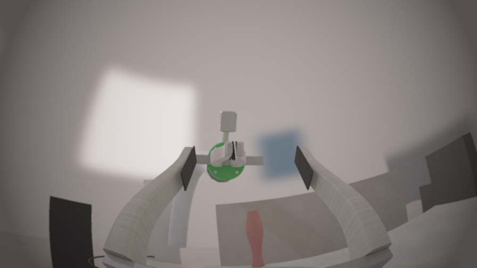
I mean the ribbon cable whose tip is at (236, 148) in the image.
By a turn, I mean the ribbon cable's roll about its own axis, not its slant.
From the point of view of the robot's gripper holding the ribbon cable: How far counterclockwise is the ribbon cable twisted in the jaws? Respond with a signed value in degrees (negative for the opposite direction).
-7
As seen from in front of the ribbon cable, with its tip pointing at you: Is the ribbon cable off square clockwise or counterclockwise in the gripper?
counterclockwise
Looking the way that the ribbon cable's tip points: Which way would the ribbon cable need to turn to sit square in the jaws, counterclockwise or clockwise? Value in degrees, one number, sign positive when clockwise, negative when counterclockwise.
-7
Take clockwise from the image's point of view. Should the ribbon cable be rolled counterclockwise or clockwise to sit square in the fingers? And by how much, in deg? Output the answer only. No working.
7° clockwise
